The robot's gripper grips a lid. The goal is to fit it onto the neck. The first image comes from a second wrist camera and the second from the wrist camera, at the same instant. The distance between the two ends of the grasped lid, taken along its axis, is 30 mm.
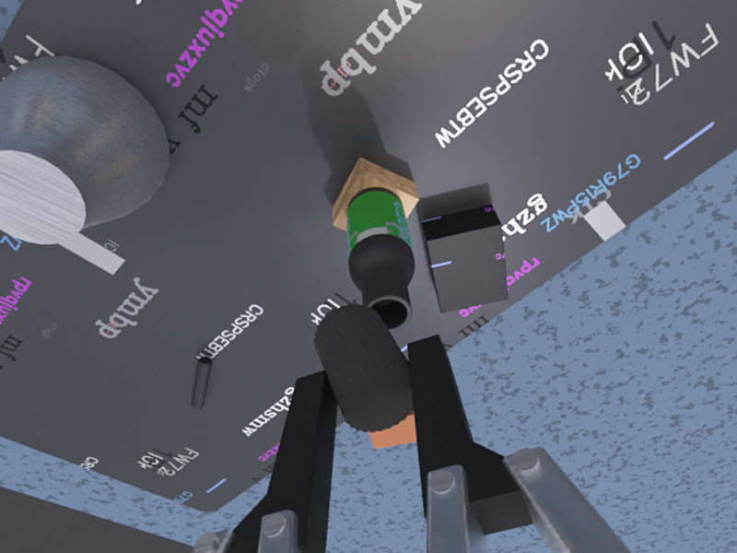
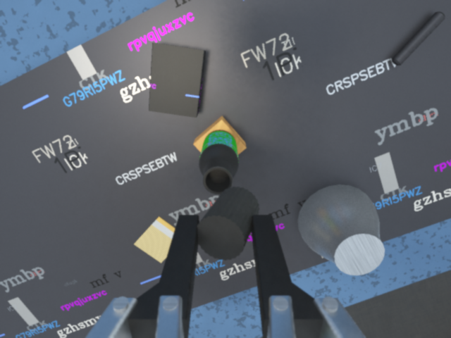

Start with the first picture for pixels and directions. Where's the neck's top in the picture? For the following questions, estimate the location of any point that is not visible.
(387, 314)

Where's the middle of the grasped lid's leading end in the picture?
(348, 334)

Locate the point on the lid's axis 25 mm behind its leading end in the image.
(376, 388)

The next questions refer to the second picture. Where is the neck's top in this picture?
(217, 181)

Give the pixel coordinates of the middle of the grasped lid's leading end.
(238, 206)

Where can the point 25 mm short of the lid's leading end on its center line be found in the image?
(223, 232)

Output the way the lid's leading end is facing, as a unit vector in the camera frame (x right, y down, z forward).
[0.30, -0.34, 0.89]

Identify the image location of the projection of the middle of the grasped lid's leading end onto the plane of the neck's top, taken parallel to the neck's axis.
(237, 195)

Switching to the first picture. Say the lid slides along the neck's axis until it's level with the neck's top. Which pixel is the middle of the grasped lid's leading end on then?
(347, 306)

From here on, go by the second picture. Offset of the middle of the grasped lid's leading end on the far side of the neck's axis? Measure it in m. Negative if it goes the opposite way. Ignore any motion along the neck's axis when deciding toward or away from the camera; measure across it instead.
0.0086

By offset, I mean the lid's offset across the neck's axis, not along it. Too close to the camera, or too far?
Too far.

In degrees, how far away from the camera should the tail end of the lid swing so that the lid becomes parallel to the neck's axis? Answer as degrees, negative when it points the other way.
0

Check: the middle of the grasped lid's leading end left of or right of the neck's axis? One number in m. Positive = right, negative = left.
0.0103

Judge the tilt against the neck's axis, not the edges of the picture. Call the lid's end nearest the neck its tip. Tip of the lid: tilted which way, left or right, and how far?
17° to the right

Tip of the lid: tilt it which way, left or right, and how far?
17° to the left
